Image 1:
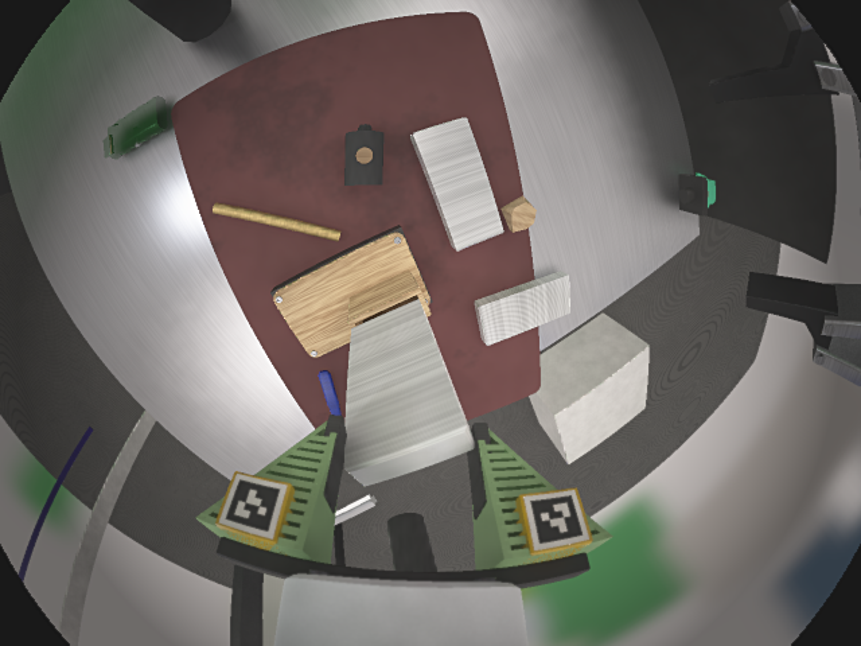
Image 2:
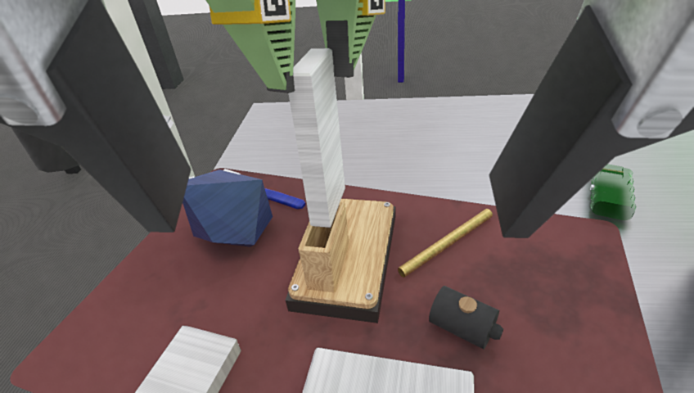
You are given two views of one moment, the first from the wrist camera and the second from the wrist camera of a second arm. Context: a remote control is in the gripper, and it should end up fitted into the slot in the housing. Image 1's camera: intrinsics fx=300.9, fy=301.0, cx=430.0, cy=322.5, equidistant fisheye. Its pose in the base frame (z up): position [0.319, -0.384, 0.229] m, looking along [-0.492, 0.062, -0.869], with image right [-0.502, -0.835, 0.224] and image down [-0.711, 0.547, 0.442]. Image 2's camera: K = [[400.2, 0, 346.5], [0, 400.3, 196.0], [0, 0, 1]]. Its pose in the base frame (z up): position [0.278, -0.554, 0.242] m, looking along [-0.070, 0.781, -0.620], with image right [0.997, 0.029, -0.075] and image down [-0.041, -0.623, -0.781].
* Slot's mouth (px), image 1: (390, 318)
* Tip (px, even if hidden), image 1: (389, 321)
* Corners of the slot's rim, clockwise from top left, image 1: (354, 323), (417, 294), (425, 313), (364, 340)
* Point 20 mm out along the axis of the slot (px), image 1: (393, 333)
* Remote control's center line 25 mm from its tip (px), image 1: (392, 345)
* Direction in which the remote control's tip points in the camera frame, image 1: [-0.18, -0.47, 0.86]
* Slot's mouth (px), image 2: (323, 224)
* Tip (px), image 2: (328, 207)
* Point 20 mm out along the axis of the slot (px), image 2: (319, 201)
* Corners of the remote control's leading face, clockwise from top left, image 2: (328, 189), (343, 190), (329, 227), (313, 226)
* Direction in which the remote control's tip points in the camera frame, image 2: [0.08, 0.81, 0.58]
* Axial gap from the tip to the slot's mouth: 16 mm
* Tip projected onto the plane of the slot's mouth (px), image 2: (331, 225)
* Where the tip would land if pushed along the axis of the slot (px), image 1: (386, 310)
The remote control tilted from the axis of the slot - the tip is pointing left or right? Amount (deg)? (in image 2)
0 degrees
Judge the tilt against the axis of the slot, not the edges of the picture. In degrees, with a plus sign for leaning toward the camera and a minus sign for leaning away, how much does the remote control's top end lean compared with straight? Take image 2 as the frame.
-3°
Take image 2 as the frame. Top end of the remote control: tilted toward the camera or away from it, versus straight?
Away
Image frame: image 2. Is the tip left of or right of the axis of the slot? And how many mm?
Right, 5 mm
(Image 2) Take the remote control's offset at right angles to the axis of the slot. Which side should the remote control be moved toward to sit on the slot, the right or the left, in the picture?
left
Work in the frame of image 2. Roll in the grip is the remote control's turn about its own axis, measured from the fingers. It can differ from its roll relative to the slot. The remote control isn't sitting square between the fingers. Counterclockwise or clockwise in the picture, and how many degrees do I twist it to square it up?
Clockwise, 25°
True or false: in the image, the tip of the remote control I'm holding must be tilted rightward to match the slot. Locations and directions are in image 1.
False
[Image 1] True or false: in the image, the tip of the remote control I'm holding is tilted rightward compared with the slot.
True
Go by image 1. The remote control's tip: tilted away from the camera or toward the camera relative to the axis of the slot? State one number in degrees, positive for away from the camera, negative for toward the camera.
-1
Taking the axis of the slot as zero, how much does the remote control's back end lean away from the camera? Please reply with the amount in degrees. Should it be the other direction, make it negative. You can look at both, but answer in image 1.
1
